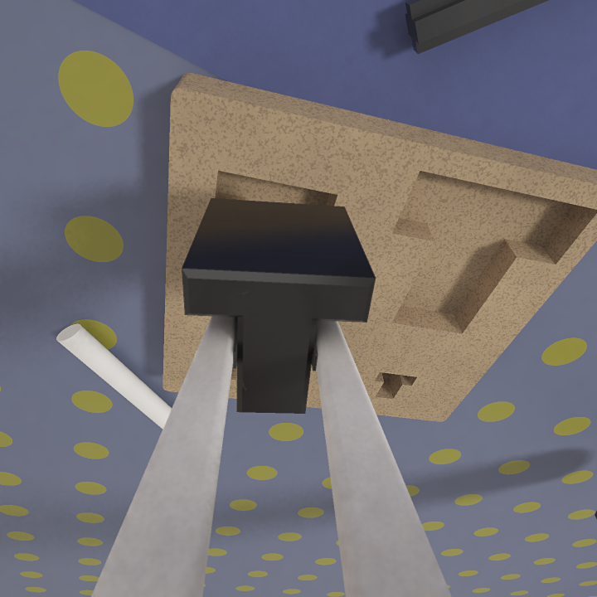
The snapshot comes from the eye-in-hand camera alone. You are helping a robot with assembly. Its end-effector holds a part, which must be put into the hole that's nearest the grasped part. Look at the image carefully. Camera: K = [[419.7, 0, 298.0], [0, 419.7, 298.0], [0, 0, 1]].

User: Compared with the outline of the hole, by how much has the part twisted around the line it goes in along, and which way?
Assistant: Anticlockwise, 8°.
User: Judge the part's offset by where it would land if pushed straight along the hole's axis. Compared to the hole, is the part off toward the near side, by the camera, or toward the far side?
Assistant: Toward the near side, 10.0 mm.
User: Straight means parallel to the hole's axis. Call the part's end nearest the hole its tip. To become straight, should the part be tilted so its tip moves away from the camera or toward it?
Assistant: It should be tilted so its tip moves toward the camera.
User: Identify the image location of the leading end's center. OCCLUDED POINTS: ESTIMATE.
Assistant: (275, 260)
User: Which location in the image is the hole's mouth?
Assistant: (268, 233)
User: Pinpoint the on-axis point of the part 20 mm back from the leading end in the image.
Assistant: (275, 296)
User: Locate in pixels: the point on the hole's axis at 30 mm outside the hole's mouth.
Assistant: (265, 289)
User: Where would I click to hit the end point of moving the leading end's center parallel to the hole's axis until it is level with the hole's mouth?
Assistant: (276, 208)
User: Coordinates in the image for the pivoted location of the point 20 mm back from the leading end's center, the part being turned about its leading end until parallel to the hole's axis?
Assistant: (273, 309)
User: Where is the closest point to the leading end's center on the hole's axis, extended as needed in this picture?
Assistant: (265, 287)
